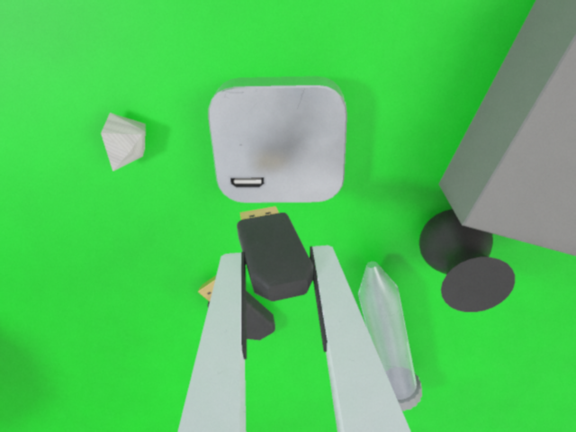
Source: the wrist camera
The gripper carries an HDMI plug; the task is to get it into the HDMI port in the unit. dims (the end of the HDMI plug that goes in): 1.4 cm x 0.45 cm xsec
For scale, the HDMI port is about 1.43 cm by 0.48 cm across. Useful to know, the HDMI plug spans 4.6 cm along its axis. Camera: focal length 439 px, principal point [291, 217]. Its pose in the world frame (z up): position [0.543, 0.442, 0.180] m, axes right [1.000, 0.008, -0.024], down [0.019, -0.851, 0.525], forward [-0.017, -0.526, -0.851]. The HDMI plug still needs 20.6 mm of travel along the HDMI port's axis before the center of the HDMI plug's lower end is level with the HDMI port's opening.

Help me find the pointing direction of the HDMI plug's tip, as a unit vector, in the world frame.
[-0.28, -0.01, -0.96]
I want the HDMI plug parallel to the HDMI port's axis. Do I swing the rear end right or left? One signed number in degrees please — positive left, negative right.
+16
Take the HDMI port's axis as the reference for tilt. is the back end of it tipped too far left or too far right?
right
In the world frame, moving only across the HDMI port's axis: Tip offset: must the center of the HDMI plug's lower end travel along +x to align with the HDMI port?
No
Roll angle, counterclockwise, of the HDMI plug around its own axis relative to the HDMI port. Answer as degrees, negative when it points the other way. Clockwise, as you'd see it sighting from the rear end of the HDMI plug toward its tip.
+1
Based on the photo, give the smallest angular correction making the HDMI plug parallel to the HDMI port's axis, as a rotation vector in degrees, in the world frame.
[0, -16, 0]
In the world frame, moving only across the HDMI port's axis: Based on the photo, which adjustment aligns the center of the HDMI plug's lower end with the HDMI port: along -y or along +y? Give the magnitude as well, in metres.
0.0029 m +y
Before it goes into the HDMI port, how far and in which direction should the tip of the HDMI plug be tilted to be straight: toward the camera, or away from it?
4° toward the camera
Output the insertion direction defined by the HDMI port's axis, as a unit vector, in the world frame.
[0.00, 0.00, -1.00]
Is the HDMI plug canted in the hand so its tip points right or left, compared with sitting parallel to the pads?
Left
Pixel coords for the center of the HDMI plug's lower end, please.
[258, 214]
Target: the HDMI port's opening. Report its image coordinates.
[247, 182]
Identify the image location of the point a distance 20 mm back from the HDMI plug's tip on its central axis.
[269, 242]
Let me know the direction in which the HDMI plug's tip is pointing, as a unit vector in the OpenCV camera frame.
[-0.26, -0.50, 0.83]
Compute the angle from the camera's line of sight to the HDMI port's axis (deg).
28
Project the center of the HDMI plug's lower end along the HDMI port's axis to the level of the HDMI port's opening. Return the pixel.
[262, 189]
